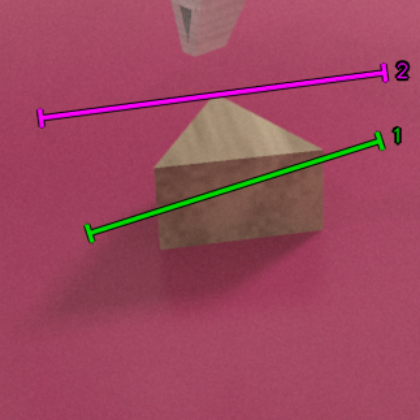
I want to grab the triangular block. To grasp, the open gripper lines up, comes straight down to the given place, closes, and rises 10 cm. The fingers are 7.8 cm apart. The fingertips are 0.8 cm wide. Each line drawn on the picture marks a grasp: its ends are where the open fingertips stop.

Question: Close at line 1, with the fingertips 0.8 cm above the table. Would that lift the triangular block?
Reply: Yes
